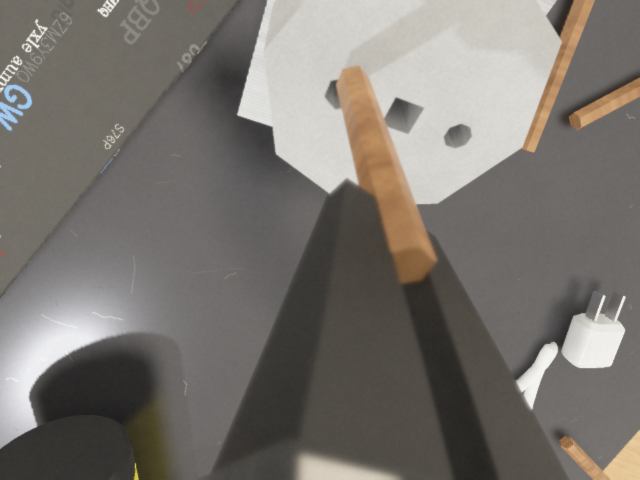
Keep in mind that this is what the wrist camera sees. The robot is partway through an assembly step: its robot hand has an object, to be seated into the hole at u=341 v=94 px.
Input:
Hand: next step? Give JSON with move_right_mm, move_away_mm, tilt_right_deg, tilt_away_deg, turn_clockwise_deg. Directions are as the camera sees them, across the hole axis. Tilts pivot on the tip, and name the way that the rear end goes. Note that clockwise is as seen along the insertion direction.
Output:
{"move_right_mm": -3.2, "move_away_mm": 6.6, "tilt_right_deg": -4, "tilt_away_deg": 2, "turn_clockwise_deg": 1}
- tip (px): (352, 81)
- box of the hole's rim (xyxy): [325, 78, 358, 109]
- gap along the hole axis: 6.7 mm
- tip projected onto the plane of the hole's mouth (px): (350, 69)
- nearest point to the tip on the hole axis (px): (343, 106)
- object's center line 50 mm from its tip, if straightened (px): (370, 214)
